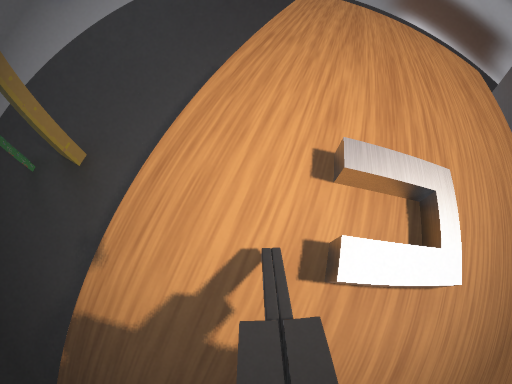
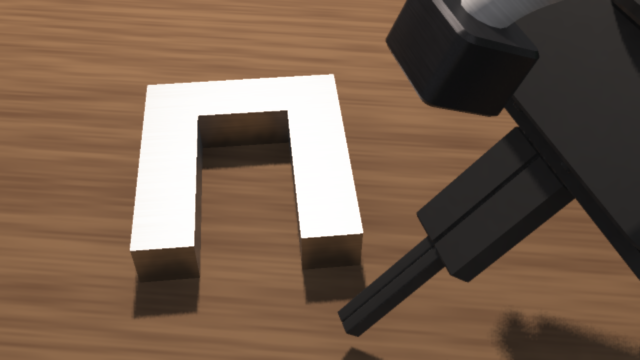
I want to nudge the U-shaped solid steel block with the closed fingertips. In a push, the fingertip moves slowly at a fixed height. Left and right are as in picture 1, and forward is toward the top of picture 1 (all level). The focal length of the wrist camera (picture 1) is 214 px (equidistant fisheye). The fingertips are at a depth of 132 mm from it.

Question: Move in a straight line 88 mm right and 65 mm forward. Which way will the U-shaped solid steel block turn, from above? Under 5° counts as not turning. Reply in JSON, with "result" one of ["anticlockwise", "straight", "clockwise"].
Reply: {"result": "clockwise"}

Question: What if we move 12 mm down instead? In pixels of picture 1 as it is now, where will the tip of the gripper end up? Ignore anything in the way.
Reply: [269, 255]

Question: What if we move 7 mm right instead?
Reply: [282, 253]
